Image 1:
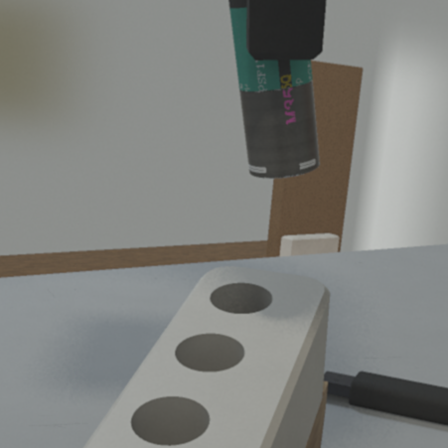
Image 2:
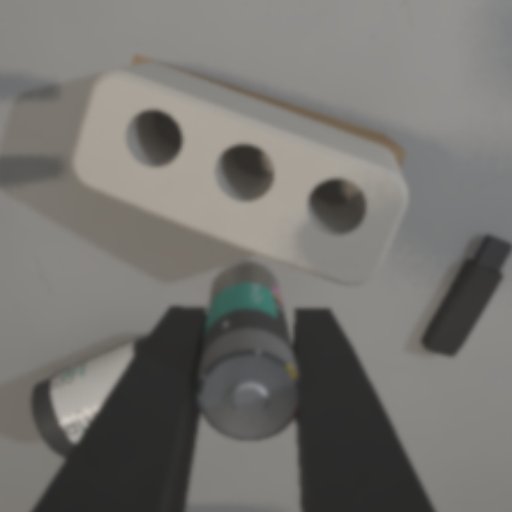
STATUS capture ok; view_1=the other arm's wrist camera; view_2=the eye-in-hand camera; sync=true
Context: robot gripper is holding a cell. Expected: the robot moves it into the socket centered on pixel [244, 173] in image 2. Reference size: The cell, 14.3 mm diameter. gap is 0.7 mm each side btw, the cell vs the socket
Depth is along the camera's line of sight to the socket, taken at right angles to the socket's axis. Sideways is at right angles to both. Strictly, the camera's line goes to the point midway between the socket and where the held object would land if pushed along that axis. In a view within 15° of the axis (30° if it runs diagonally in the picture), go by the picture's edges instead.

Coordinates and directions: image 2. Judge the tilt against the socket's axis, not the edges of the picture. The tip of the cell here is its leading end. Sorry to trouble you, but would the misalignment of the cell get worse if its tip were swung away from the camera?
Yes
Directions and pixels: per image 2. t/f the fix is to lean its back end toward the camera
false
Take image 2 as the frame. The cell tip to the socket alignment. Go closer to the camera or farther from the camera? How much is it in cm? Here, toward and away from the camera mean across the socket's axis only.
Closer, 1.25 cm
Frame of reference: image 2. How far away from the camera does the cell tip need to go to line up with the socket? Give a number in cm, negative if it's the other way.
-1.25
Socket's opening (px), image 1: (209, 352)
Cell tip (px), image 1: (284, 169)
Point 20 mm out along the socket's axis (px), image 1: (208, 272)
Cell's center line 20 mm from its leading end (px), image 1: (274, 67)
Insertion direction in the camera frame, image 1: [0.00, 0.85, 0.53]
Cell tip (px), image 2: (245, 293)
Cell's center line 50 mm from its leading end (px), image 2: (249, 398)
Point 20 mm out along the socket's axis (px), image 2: (232, 193)
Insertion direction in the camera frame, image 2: [0.07, -0.14, 0.99]
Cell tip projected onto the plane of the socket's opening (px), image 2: (265, 231)
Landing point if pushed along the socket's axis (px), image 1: (277, 337)
